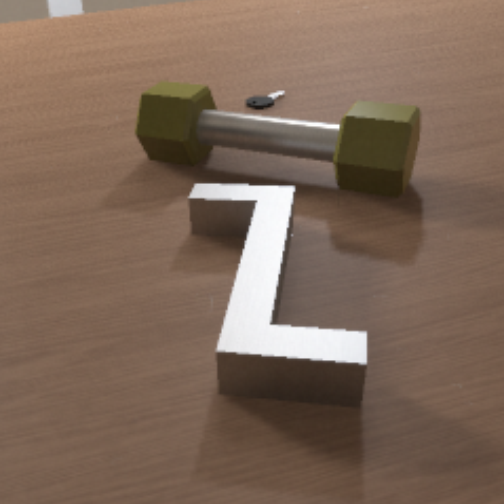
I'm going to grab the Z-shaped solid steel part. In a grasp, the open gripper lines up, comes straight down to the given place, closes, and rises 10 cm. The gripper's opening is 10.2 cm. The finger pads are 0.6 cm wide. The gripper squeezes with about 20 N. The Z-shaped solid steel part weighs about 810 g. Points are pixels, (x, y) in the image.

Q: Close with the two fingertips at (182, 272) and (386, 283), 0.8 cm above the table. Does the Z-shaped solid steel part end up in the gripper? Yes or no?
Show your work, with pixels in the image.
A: Way in: clear.
The fingers overlap it by 1.6 cm from their tips.
Width at the pads: 1.9 cm
Once gripped, the pads press on it head-on.
Weight: about 810 g
Center of mass: (262, 274), 0.4 cm horizontally from the middle of where it's gripped
The pads can hold that.
Answer: Yes
